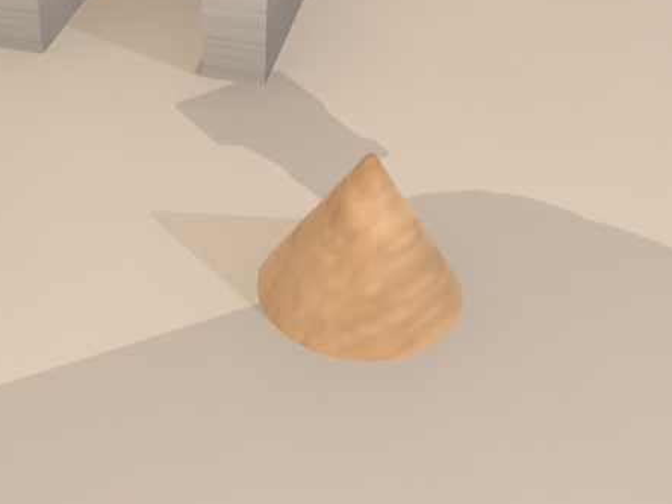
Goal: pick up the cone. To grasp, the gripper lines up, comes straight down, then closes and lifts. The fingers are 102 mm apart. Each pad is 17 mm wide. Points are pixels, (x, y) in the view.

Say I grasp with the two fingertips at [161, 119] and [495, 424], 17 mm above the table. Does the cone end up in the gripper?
No.
